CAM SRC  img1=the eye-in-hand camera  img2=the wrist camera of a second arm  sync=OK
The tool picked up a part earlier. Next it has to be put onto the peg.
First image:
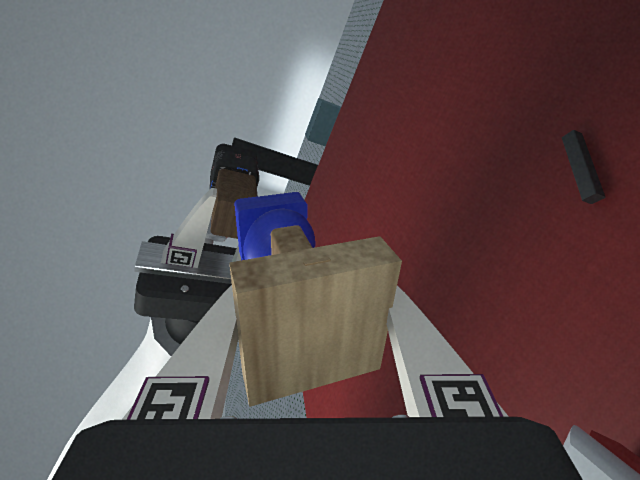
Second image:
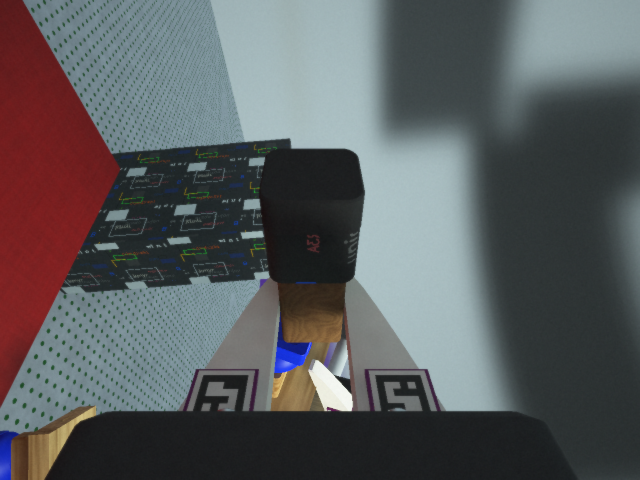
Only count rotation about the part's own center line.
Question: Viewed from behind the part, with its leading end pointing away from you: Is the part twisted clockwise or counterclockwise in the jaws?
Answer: Clockwise
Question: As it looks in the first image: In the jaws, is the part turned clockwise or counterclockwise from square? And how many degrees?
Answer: 2° clockwise
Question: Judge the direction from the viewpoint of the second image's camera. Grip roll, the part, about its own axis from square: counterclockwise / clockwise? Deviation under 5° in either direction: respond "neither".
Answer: neither
